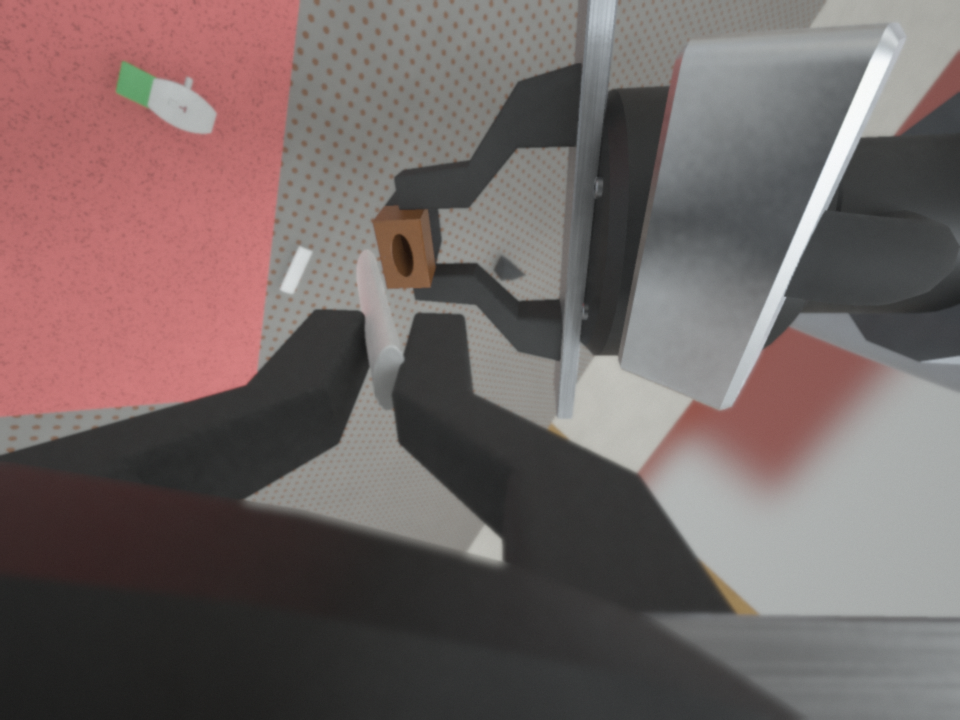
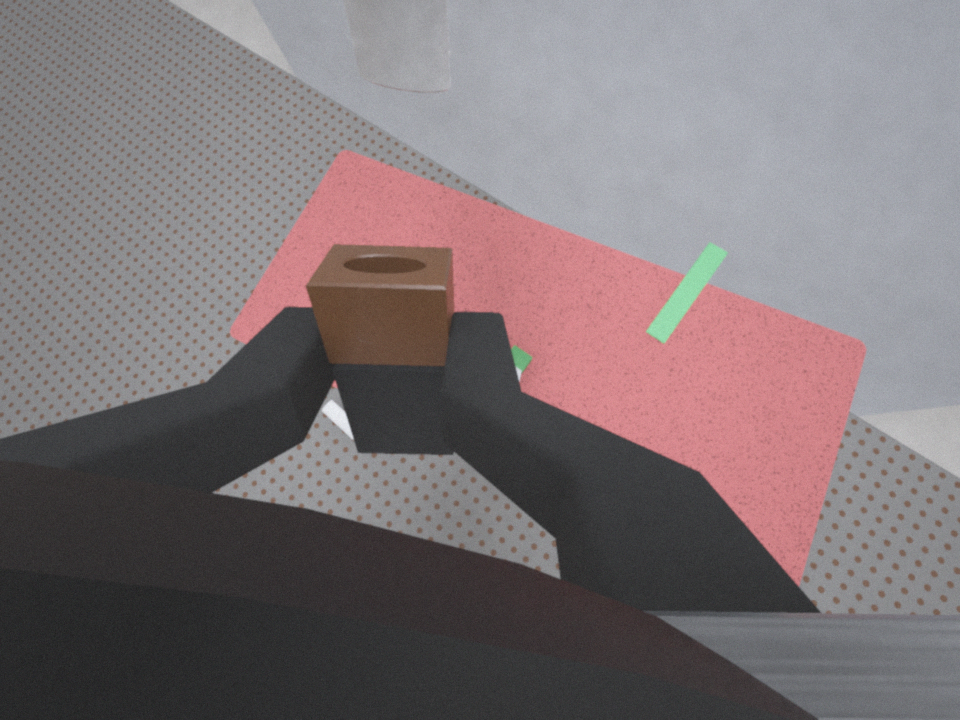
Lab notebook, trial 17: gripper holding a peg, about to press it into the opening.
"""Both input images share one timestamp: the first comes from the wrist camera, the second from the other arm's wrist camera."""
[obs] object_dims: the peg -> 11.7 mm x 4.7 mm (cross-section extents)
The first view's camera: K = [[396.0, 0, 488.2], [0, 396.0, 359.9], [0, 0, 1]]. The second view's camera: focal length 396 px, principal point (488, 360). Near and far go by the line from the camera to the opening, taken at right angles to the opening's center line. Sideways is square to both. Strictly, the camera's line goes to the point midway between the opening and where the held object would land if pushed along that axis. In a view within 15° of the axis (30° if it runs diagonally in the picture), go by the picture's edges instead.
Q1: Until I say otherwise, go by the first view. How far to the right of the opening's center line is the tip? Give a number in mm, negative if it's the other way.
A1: -5.6

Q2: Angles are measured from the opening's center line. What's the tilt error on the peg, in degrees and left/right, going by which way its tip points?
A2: 14° left

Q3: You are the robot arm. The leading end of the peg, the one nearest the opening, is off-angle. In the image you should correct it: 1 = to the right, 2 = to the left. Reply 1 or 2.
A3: 1

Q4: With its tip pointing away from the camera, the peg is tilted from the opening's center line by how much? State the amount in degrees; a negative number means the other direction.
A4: 11

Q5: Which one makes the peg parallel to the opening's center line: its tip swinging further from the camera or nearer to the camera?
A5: Nearer

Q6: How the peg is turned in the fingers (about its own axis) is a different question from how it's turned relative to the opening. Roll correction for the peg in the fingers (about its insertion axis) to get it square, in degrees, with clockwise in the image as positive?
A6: -7°

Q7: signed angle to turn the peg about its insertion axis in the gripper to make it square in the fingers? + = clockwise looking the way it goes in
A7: -7°

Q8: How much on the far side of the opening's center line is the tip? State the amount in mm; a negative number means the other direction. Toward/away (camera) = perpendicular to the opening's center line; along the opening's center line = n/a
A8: -2.2

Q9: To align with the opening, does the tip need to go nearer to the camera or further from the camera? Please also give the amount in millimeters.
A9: Further, 2.2 mm

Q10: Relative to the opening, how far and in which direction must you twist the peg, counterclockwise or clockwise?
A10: Twist it 13° counterclockwise.

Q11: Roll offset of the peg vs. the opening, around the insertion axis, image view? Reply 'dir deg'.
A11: cw 13
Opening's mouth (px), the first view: (402, 256)
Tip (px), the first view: (367, 274)
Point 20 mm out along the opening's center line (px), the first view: (388, 287)
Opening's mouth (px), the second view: (384, 263)
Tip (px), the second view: (404, 81)
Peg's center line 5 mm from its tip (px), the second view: (398, 31)
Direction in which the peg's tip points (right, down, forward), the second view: [-0.04, 0.50, 0.86]
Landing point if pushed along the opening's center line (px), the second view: (420, 254)
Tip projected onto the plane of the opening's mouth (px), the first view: (387, 239)
